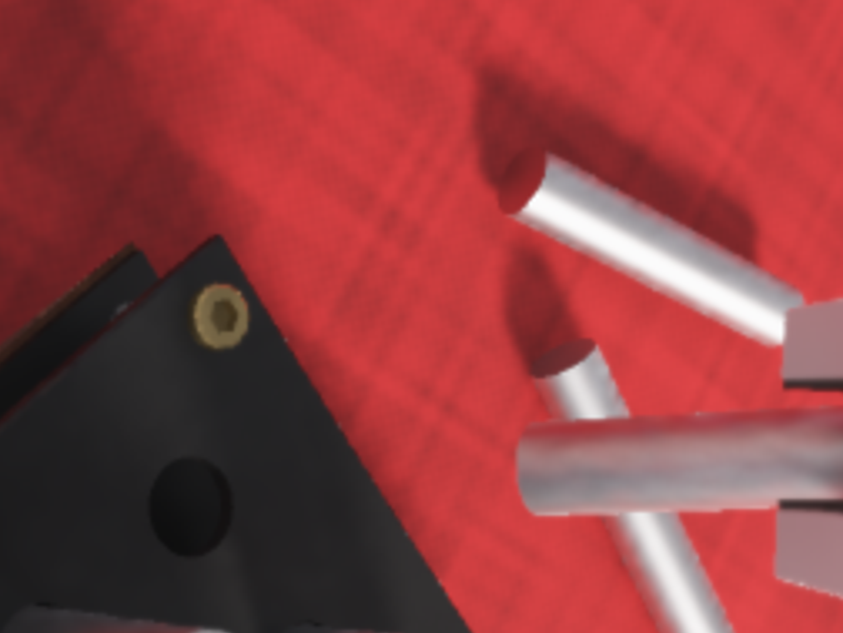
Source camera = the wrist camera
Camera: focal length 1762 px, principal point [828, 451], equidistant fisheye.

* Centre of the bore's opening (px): [191, 506]
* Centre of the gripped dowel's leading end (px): [538, 468]
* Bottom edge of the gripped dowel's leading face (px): [539, 515]
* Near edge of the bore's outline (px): [148, 506]
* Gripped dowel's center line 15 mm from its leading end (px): [692, 461]
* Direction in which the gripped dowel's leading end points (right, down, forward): [-0.95, 0.04, 0.31]

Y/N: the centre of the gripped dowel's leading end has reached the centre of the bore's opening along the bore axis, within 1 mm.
No
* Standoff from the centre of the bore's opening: 21.2 mm
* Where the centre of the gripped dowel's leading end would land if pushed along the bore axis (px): [392, 468]
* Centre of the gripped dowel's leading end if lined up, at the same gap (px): [327, 511]
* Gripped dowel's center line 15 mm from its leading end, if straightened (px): [659, 468]

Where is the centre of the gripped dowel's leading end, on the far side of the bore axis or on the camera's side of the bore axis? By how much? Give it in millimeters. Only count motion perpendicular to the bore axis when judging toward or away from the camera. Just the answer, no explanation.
23.2 mm to the far side

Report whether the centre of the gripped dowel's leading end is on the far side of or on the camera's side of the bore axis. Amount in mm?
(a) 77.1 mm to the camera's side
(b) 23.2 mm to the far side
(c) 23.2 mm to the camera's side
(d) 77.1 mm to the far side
b

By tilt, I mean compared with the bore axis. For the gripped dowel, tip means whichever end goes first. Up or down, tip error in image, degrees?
Down 3°

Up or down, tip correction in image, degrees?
Up 3°

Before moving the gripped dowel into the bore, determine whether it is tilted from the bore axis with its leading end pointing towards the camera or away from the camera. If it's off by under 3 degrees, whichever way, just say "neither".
Towards

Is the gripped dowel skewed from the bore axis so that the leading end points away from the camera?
No
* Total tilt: 20 degrees
